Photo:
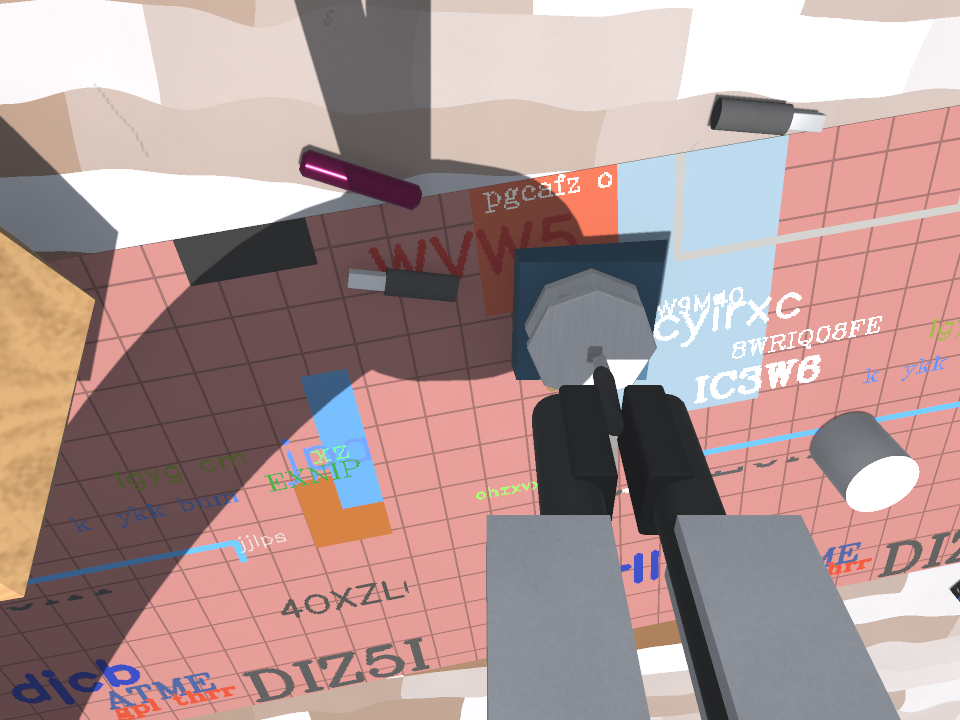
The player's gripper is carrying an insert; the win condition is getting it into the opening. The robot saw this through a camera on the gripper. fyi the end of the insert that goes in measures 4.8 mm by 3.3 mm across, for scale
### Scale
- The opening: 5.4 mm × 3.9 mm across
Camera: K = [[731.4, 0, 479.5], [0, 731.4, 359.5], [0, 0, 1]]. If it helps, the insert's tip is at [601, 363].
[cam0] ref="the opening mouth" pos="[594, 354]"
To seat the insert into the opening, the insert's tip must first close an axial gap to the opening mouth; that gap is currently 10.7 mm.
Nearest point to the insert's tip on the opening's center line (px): [599, 376]

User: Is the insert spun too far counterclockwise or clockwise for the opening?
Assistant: Counterclockwise

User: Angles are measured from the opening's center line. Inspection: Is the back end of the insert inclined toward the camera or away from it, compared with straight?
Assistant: The back end is inclined 10° toward the camera.

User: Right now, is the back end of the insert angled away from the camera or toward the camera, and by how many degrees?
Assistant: Toward the camera, 10 degrees

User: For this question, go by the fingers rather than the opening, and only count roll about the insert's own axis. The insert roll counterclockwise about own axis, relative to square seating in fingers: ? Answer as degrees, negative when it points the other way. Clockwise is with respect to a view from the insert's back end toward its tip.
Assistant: +23
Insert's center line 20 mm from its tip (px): [607, 397]

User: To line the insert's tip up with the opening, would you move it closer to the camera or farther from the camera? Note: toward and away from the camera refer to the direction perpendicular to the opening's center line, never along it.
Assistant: Farther
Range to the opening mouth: 20.9 cm
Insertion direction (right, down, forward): [0.00, -0.55, 0.83]

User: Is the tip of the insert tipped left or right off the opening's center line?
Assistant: Right

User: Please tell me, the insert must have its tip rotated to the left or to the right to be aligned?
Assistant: To the left.
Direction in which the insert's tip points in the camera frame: [0.08, -0.42, 0.91]
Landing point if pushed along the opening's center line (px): [595, 341]
